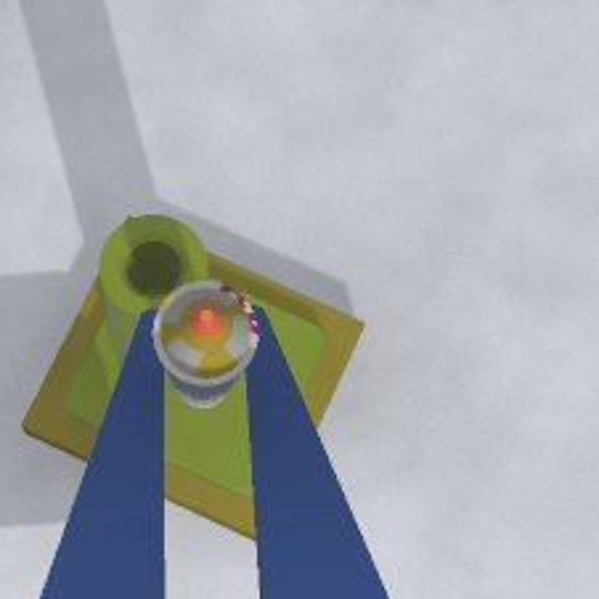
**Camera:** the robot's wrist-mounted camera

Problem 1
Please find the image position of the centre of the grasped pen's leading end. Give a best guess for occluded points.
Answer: (202, 381)
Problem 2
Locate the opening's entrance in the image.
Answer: (153, 266)
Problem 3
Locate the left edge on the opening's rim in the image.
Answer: (124, 266)
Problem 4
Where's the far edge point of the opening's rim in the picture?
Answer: (153, 238)
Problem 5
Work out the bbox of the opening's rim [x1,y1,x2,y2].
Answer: [125, 238, 182, 293]
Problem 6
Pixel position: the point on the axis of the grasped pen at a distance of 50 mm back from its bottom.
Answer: (203, 367)
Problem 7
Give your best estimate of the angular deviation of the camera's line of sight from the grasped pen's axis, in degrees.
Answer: 2°
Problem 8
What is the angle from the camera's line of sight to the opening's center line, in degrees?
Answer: 18°
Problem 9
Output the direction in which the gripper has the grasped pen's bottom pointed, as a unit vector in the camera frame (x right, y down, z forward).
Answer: [-0.01, 0.03, 1.00]
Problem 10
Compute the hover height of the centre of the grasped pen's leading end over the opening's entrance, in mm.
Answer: 1.0 mm
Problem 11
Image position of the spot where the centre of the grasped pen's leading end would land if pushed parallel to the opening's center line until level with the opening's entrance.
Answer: (202, 382)
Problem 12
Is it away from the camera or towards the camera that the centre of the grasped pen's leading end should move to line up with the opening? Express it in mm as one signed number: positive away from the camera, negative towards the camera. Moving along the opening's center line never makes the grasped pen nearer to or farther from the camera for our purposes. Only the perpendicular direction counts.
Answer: 24.0
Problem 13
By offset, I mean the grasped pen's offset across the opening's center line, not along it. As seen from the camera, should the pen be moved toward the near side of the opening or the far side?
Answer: far
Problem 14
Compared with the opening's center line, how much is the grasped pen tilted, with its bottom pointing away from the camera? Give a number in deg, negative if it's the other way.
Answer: 11
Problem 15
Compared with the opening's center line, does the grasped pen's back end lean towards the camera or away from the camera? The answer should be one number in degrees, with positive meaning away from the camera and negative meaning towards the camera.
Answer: -11
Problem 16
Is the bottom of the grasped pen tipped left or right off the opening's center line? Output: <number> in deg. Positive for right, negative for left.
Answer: 1
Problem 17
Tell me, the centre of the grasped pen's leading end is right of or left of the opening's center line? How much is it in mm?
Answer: right, 9.7 mm
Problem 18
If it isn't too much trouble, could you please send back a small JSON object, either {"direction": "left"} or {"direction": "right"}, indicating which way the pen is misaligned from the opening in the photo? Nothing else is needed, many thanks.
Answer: {"direction": "right"}
